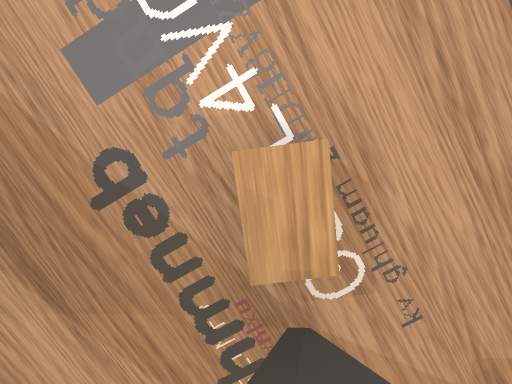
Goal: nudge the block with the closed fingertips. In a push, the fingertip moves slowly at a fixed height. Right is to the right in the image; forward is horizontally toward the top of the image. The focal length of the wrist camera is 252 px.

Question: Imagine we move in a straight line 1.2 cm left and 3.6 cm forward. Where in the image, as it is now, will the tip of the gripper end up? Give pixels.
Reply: (267, 246)

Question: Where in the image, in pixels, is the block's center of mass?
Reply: (284, 209)

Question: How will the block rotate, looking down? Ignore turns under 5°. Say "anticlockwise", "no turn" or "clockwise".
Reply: clockwise

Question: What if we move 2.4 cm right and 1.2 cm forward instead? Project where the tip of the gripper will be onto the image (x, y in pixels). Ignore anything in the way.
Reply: (360, 307)

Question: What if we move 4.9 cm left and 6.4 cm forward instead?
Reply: (162, 172)
